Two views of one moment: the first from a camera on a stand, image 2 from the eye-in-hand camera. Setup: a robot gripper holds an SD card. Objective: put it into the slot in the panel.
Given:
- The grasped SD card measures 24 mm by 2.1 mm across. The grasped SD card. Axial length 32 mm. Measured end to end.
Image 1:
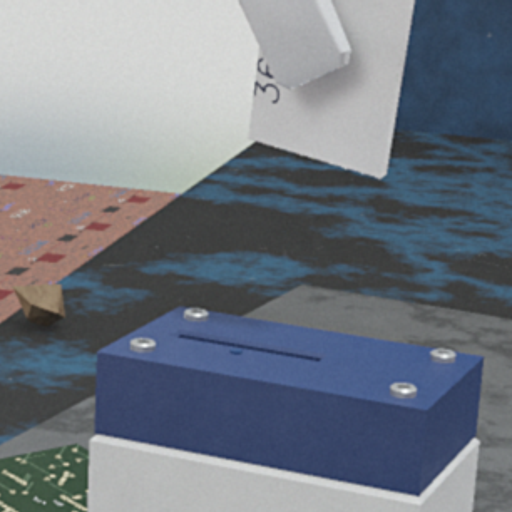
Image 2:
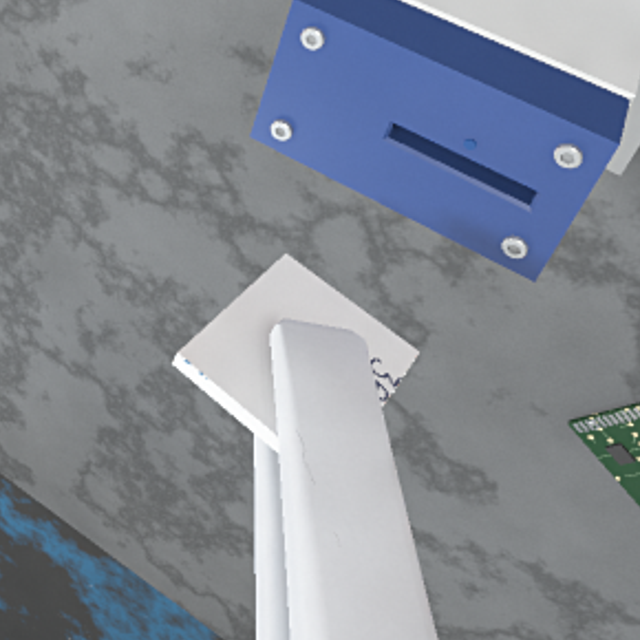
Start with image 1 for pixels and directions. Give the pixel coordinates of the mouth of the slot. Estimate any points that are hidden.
(247, 345)

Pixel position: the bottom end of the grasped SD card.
(316, 156)

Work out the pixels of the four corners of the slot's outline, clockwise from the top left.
(173, 335), (181, 330), (323, 354), (316, 359)

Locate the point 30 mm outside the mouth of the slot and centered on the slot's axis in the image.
(258, 164)

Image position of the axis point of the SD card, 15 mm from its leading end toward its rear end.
(328, 70)

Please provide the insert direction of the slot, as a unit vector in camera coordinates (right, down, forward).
[-0.06, 0.95, 0.31]

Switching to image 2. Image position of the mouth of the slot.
(459, 165)

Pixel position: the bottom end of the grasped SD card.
(348, 305)

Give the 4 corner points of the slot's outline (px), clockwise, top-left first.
(392, 124), (537, 194), (529, 208), (386, 138)

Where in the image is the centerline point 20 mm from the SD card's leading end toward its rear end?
(289, 372)

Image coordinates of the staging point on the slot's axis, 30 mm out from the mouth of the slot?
(407, 278)

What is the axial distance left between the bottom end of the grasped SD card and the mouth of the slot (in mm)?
30.4

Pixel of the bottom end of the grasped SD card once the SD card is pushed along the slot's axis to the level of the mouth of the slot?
(406, 192)

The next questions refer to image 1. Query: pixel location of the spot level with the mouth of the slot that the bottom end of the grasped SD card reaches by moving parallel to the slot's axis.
(303, 335)

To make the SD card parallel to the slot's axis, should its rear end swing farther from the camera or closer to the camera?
farther

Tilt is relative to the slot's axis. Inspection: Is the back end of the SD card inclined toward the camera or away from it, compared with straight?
The back end is inclined 12° toward the camera.

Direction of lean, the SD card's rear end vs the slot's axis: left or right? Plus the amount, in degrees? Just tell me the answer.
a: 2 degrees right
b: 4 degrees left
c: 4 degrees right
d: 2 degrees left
c

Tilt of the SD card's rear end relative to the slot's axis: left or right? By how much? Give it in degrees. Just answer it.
4 degrees right

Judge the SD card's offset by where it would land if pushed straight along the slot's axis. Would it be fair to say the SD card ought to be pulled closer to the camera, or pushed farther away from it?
pulled

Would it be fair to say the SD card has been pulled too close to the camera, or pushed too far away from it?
pushed

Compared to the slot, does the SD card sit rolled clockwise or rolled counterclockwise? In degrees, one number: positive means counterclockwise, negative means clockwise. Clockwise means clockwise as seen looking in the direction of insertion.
-3

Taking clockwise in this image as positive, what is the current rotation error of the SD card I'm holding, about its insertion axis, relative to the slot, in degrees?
+3°
